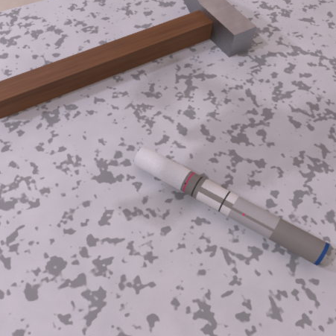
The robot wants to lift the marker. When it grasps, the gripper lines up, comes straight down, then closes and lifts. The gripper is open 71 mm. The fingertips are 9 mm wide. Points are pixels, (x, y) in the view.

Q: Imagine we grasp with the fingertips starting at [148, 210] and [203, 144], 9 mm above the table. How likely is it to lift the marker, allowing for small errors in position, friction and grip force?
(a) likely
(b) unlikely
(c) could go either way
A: a
